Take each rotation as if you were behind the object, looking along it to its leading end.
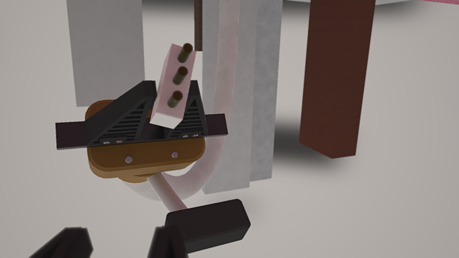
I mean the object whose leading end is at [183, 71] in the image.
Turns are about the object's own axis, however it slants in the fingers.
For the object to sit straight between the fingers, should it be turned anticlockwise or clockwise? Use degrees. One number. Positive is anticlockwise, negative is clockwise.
-18
